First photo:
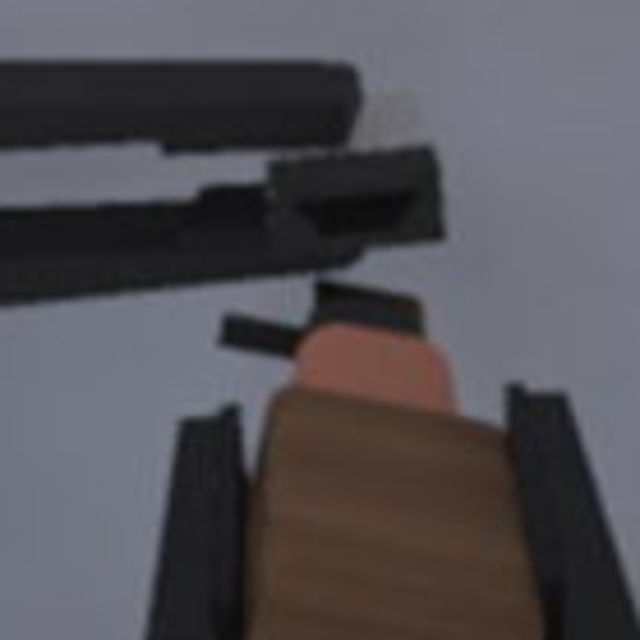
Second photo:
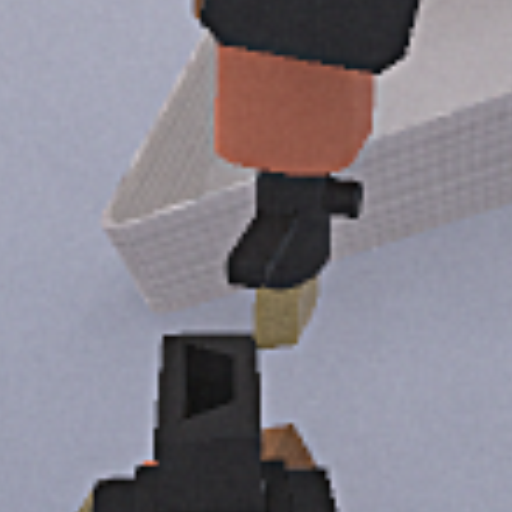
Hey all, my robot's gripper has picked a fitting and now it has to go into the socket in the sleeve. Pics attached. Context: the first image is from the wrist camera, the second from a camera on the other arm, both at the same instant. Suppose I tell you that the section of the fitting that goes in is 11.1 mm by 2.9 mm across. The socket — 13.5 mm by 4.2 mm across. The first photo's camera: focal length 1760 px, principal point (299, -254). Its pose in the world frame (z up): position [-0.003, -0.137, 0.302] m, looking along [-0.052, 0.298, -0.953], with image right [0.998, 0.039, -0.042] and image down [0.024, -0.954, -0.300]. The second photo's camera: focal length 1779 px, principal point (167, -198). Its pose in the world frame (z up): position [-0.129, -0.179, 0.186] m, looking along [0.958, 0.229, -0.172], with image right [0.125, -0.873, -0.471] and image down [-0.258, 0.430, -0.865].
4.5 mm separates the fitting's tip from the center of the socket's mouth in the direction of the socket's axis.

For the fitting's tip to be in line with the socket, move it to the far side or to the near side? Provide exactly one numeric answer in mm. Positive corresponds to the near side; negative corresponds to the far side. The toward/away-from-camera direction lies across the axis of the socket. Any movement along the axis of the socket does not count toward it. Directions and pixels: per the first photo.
6.6

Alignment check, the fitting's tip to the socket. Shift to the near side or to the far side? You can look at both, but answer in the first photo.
near side

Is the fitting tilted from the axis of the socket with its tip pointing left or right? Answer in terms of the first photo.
right

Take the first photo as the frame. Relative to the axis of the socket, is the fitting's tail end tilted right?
no

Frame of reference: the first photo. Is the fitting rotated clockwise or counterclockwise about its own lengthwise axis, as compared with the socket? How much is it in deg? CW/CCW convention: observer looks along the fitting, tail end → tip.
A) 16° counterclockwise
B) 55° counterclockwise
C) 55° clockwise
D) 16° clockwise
D

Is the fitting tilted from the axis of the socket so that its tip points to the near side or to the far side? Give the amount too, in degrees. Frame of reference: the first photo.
near side, 3°

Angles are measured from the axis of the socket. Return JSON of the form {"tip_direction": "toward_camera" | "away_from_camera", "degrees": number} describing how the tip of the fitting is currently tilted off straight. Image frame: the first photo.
{"tip_direction": "toward_camera", "degrees": 3}
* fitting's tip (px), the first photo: (363, 297)
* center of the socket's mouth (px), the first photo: (358, 214)
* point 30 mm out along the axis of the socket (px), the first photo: (389, 356)
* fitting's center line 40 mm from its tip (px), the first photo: (384, 561)
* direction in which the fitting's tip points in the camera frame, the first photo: [0.00, -0.19, 0.98]
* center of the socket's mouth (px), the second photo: (208, 379)
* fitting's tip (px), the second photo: (290, 325)
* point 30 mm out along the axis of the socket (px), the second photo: (190, 12)
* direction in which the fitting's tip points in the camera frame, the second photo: [-0.01, 0.98, 0.20]
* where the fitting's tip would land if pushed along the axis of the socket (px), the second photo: (292, 378)
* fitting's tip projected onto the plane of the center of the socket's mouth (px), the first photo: (359, 277)

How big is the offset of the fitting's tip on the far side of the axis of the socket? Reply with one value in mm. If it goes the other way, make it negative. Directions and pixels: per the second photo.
-0.4
